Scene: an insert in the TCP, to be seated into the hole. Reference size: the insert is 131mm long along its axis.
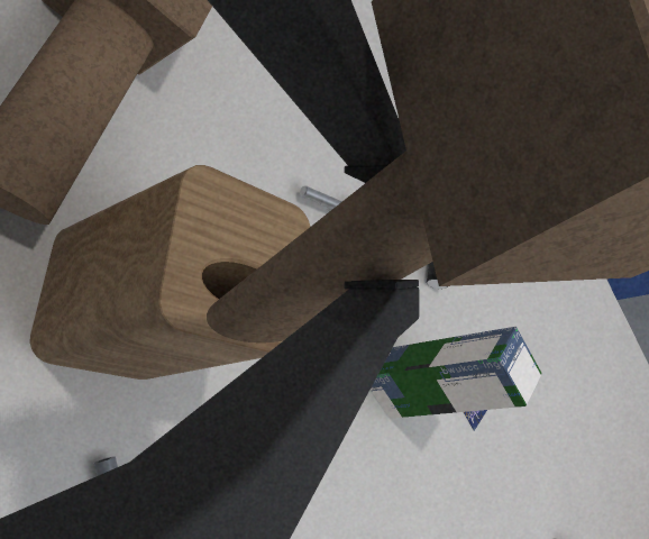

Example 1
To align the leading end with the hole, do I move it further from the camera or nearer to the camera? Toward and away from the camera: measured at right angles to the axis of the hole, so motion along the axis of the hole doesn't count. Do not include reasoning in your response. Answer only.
further
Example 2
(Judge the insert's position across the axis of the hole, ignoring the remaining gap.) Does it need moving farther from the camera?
Yes.
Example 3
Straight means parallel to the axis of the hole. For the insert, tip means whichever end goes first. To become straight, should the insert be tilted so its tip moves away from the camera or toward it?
It should be tilted so its tip moves toward the camera.
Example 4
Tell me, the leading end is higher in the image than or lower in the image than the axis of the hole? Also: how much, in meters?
0.0091 m lower
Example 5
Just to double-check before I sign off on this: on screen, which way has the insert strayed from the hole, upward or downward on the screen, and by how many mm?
Downward, 9.1 mm
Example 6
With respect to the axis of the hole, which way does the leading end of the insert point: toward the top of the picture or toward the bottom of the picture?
down
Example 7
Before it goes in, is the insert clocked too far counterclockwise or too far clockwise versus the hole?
counterclockwise
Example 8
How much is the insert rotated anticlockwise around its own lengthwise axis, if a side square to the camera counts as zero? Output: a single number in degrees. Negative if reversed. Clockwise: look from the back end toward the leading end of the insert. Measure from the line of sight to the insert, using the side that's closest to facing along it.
-28
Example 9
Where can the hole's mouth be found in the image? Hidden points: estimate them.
[247, 287]
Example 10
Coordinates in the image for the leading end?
[268, 314]
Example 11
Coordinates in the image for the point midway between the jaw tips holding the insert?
[396, 233]
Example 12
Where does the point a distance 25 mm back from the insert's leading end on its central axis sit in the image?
[314, 283]
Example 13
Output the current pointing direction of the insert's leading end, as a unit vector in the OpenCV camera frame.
[-0.64, 0.33, 0.69]
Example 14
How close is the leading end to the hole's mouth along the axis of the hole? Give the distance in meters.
0.0453 m
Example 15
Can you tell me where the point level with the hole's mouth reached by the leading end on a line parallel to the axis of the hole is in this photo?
[170, 338]
